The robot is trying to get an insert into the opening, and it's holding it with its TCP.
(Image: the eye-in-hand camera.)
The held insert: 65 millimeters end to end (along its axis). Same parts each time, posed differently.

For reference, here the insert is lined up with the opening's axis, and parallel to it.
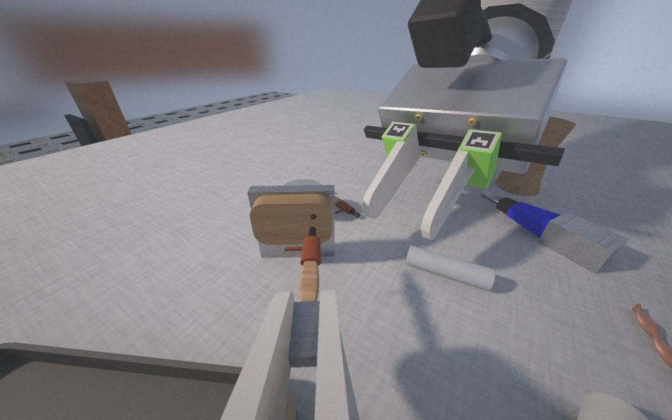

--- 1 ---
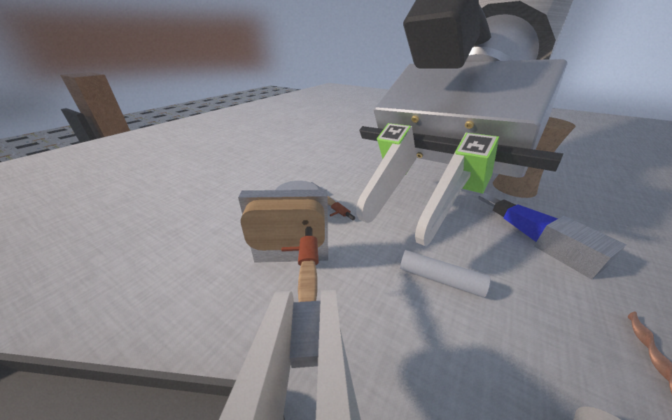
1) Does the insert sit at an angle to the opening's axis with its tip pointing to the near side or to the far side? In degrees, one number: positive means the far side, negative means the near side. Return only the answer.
1.0
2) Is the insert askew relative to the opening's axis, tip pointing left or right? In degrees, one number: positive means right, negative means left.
-1.9
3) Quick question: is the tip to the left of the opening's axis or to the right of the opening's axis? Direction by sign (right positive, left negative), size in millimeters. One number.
2
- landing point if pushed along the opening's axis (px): (309, 220)
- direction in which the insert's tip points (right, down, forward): [-0.08, -0.56, 0.83]
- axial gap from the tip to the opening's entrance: 7 mm

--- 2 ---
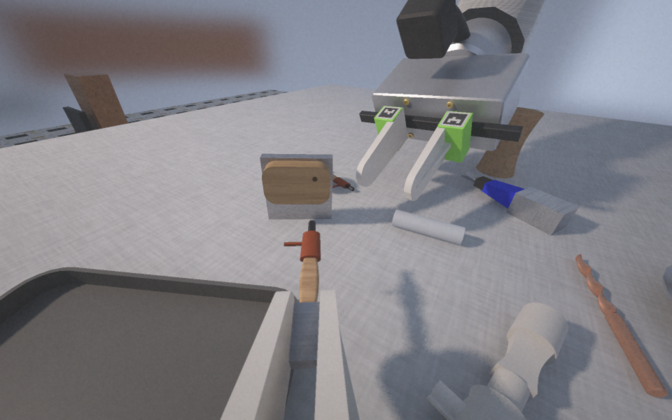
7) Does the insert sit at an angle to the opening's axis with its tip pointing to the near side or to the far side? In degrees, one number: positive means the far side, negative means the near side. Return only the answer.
-5.5
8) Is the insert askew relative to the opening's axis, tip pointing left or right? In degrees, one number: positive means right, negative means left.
-0.6
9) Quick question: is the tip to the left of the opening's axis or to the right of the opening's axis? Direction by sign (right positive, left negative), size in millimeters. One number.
0
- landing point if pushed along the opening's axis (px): (314, 179)
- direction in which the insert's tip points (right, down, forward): [-0.04, -0.63, 0.77]
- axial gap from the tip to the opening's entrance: 47 mm

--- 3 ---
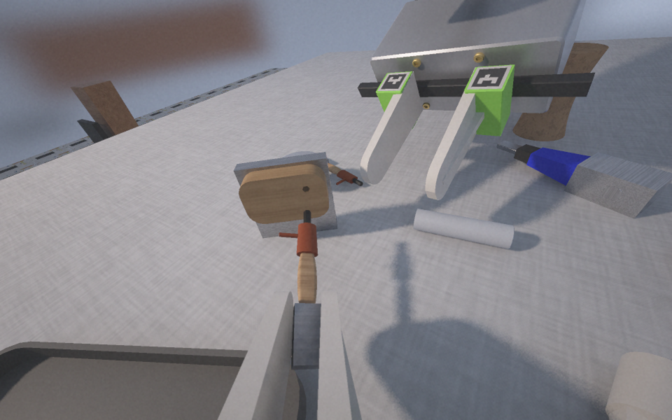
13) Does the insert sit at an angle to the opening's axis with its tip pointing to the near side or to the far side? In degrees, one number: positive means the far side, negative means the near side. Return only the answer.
-8.9
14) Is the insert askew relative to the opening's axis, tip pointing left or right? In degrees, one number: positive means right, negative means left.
-2.4
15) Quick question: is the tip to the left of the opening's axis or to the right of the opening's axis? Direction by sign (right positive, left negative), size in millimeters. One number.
1
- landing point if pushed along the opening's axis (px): (308, 197)
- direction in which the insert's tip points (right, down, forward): [-0.07, -0.74, 0.66]
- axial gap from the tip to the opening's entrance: 12 mm

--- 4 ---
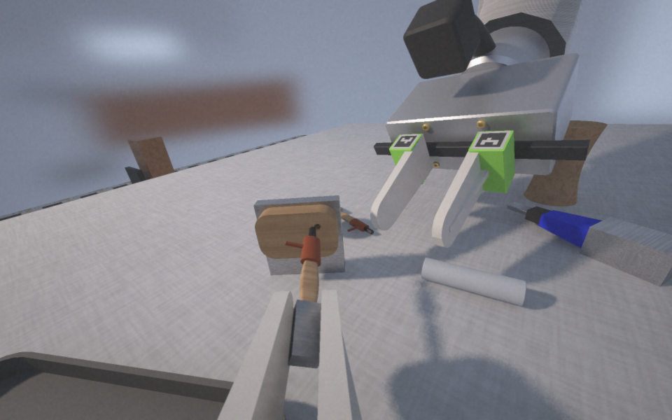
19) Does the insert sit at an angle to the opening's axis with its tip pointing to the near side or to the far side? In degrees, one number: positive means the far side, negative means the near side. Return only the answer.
-6.6
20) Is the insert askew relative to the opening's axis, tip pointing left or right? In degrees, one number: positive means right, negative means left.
-6.4
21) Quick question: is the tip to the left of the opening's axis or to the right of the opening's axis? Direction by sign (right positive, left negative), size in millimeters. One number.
-2
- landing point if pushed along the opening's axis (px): (314, 223)
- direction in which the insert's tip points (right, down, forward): [-0.04, -0.56, 0.83]
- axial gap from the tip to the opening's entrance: 6 mm

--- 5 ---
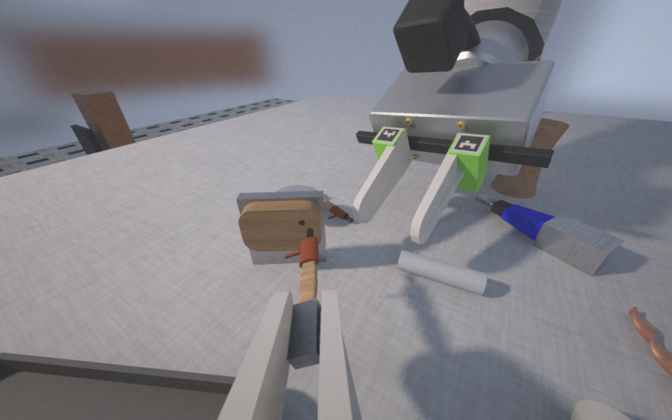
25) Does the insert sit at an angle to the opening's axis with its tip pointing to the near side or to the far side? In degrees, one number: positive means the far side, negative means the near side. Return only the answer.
0.2
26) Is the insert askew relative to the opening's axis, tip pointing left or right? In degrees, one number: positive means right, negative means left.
-1.4
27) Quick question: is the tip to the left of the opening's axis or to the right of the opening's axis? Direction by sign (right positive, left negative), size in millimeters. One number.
5
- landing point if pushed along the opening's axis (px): (311, 220)
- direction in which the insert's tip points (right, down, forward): [-0.06, -0.54, 0.84]
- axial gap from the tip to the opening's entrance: 9 mm

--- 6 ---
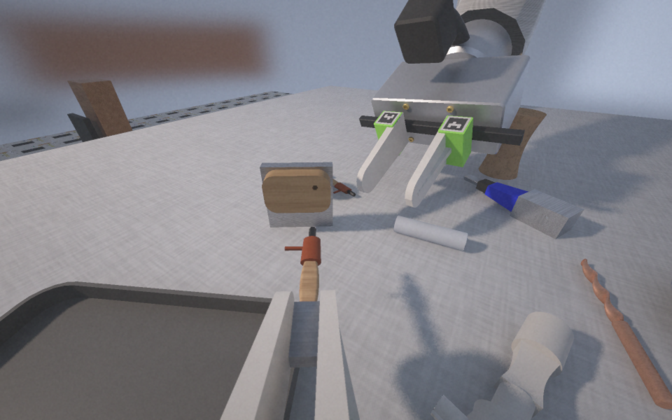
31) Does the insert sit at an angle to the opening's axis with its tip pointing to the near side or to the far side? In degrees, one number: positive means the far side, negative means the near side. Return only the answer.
0.0
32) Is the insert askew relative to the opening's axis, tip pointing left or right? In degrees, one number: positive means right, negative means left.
0.0
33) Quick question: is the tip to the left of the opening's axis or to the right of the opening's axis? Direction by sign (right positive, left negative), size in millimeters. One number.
0
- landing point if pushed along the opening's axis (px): (315, 187)
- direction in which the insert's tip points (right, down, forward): [-0.04, -0.56, 0.83]
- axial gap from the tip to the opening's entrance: 44 mm

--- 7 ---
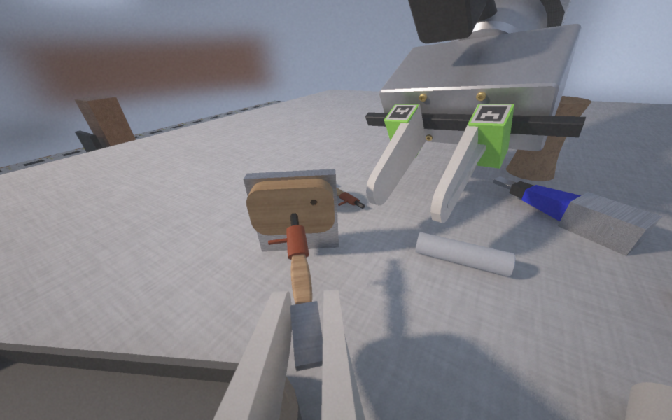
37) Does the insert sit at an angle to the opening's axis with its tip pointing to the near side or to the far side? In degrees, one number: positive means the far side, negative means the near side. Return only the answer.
-12.4
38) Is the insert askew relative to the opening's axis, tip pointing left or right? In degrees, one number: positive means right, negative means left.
-11.1
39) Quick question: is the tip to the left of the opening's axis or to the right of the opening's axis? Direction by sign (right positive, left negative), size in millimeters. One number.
-9
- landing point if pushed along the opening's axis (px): (295, 205)
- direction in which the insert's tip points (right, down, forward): [-0.19, -0.71, 0.67]
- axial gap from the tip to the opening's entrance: 9 mm
